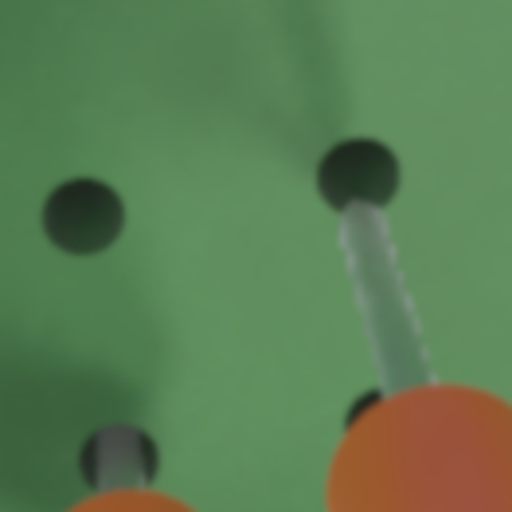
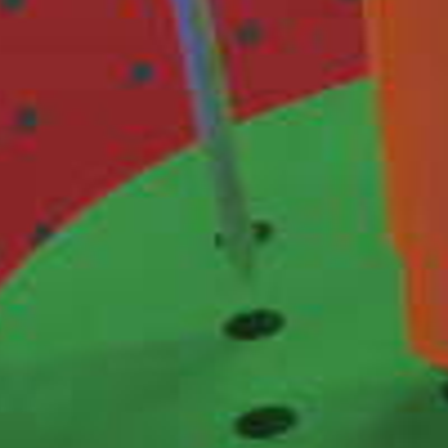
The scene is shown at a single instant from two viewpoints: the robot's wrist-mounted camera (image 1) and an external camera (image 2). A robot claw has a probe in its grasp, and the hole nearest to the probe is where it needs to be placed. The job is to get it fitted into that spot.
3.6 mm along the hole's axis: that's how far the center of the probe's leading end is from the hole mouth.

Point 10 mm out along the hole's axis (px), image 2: (241,213)

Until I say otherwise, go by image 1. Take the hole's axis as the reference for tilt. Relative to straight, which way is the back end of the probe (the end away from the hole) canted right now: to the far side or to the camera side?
Camera side
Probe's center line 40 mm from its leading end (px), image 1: (439,490)
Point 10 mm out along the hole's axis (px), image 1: (377,249)
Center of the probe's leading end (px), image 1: (355,202)
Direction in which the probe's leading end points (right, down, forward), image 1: [0.00, -0.41, 0.91]
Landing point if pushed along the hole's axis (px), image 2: (253,328)
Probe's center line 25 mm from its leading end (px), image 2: (191,8)
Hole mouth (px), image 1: (358,176)
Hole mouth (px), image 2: (254,324)
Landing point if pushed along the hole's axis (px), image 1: (348,176)
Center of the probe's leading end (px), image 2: (249,288)

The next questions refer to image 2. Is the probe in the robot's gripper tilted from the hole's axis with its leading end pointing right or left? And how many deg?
Right, 4°

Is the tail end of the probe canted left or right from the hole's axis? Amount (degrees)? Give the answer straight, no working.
Left, 4°
